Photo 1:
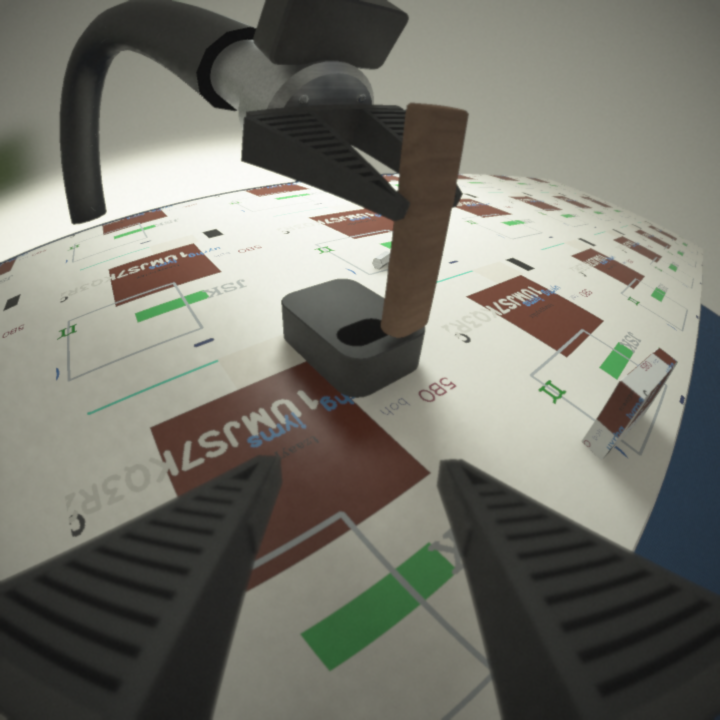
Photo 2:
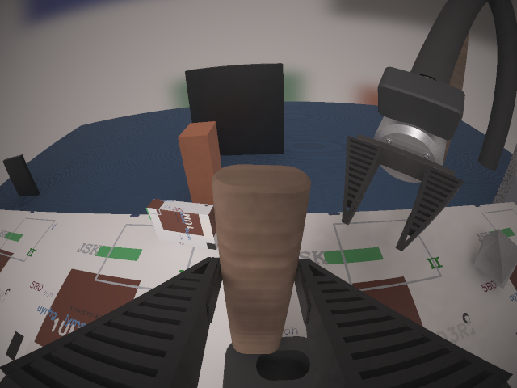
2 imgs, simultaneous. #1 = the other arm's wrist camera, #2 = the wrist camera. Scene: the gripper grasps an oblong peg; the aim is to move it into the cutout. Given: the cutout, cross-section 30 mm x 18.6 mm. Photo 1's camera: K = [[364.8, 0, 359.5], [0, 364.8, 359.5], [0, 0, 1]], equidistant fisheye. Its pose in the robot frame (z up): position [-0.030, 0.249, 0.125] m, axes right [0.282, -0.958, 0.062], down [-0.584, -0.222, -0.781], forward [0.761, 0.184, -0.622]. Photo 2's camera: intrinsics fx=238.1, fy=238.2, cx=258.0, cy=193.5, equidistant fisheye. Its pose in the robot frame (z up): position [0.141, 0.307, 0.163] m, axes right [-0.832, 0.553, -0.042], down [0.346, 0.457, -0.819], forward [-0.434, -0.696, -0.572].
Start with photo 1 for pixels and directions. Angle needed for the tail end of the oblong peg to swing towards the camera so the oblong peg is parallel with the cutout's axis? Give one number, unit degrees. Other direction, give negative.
-6
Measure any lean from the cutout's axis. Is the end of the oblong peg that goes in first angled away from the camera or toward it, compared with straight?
away
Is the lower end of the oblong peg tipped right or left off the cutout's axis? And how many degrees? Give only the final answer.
1° left
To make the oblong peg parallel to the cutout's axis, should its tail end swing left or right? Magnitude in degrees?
1° left
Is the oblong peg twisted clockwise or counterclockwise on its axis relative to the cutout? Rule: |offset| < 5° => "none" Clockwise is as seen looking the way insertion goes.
none
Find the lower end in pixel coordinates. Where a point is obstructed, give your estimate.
x=404, y=324
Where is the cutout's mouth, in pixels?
x=364, y=331
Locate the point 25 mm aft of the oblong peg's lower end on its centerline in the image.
x=412, y=281
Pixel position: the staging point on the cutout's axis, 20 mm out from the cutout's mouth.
x=367, y=296
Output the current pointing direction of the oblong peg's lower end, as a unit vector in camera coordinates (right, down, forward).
[-0.06, 0.72, 0.70]
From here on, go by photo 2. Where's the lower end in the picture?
x=256, y=342
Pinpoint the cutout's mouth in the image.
x=283, y=365
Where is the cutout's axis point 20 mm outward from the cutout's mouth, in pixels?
x=284, y=355
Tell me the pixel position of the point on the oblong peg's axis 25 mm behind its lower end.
x=256, y=322
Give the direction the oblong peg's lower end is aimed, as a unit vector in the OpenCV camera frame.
[-0.02, 0.86, 0.51]
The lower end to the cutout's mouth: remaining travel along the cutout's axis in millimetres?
5.7 mm
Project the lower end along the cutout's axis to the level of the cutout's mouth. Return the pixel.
x=256, y=345
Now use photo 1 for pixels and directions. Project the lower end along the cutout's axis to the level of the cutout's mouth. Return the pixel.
x=403, y=334
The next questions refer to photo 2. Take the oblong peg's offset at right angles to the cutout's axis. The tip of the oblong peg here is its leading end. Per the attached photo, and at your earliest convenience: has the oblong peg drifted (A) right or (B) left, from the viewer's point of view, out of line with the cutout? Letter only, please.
B
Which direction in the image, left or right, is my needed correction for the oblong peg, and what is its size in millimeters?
Right, 14.8 mm
